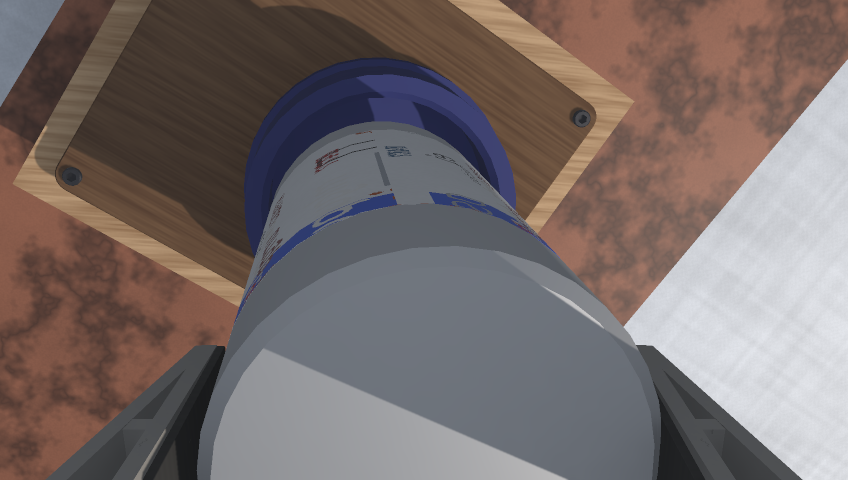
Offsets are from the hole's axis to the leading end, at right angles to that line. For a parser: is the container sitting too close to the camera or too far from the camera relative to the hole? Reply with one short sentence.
It is too far from the camera.
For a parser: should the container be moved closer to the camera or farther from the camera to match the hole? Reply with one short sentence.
It should be moved closer to the camera.
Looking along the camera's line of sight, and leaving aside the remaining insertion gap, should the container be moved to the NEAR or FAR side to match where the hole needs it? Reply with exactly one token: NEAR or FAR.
NEAR
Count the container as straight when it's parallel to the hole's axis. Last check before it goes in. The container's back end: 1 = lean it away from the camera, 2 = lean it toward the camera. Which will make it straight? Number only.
1
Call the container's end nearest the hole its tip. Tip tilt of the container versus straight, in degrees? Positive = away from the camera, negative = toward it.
+3°
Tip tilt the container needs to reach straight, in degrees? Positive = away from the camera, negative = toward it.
-3°
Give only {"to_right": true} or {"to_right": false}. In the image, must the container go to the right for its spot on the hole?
{"to_right": true}
